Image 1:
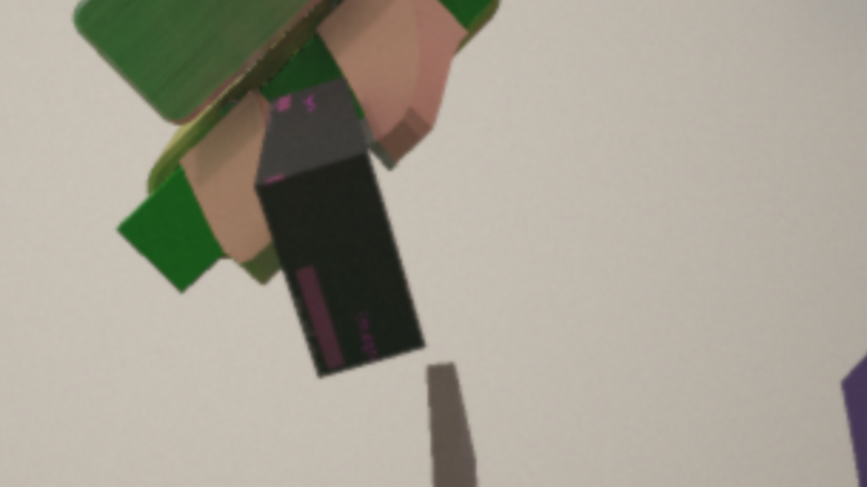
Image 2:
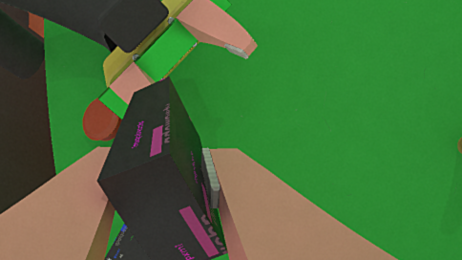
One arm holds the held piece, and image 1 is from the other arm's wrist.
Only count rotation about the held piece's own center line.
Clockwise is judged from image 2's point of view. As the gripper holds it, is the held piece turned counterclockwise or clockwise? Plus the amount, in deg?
counterclockwise, 26°
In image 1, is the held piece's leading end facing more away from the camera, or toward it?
toward
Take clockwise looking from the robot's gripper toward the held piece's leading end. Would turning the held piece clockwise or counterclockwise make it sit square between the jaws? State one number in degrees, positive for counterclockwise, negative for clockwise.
-26
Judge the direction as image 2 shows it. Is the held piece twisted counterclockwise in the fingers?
yes
